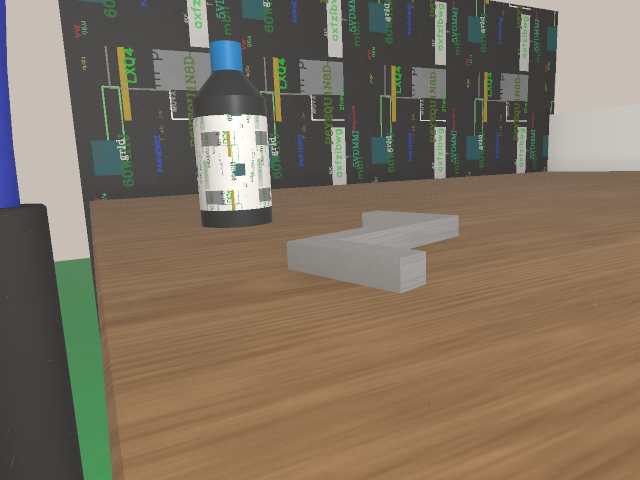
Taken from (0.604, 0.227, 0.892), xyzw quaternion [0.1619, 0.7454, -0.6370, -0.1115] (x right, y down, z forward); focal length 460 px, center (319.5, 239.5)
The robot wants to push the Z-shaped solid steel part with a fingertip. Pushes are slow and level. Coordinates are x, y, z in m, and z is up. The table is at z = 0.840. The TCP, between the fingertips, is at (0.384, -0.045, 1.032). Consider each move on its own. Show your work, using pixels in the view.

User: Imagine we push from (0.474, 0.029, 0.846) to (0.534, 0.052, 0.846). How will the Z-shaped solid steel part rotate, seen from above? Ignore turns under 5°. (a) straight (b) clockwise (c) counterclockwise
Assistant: Center of mass: (385, 238)
Path: (409, 251) to (318, 275)
Looking along the push, its line passes 0.031 m left of the center of mass.
Pushing on the left turns it clockwise.
Answer: b

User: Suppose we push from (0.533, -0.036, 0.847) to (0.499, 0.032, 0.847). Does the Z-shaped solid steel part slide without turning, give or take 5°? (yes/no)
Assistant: Center of mass: (385, 238)
Path: (263, 243) to (368, 256)
Looking along the push, its line passes 0.046 m right of the center of mass.
Pushing on the right turns it counterclockwise.
Answer: no

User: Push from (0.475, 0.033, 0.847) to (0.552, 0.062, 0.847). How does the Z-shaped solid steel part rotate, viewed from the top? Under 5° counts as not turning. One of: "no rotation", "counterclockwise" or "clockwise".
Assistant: Center of mass: (385, 238)
Path: (412, 250) to (285, 283)
Looking along the push, its line passes 0.034 m left of the center of mass.
Pushing on the left turns it clockwise.
Answer: clockwise

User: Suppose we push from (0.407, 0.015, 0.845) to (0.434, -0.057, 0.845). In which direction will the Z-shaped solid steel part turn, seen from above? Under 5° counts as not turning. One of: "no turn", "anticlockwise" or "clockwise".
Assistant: Center of mass: (385, 238)
Path: (492, 236) to (389, 226)
Looking along the push, its line passes 0.049 m right of the center of mass.
Pushing on the right turns it counterclockwise.
Answer: anticlockwise

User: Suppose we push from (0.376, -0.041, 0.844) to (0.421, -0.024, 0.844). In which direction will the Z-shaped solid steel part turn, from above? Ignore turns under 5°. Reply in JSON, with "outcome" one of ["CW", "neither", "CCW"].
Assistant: Center of mass: (385, 238)
Path: (468, 224) to (432, 232)
The line of the push goes through the center of mass.
That leaves almost no lever to turn it.
Answer: {"outcome": "neither"}

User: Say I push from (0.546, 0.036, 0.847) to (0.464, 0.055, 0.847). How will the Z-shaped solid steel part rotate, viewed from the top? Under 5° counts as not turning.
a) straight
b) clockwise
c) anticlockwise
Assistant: Center of mass: (385, 238)
Path: (279, 269) to (457, 255)
Looking along the push, its line passes 0.059 m right of the center of mass.
Pushing on the right turns it counterclockwise.
Answer: c
